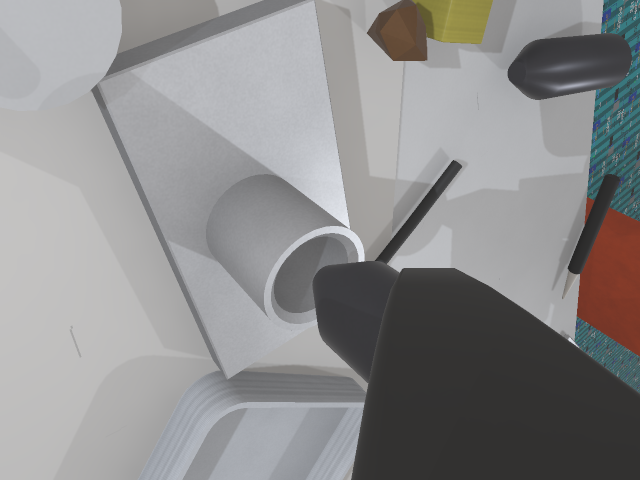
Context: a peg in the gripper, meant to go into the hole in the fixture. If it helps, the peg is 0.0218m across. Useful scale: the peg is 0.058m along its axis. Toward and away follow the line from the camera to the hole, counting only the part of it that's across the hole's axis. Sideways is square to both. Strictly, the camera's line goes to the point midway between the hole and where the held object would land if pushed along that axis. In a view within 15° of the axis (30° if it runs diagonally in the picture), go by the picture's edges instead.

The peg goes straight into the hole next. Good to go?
Not yet. Swing the peg's rear end 3° down in the image and 6° away from the camera, pivoting on its tip. Move the peg 1.5 mm down in the image and 6.2 mm away from the camera. Then slide it straight in.
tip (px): (326, 280)
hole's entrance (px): (316, 279)
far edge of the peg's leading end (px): (335, 288)
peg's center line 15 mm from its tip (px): (365, 310)
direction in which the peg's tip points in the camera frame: [-0.55, -0.38, 0.74]
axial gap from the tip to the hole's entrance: 7.6 mm
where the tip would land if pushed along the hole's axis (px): (308, 264)
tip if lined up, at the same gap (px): (334, 296)
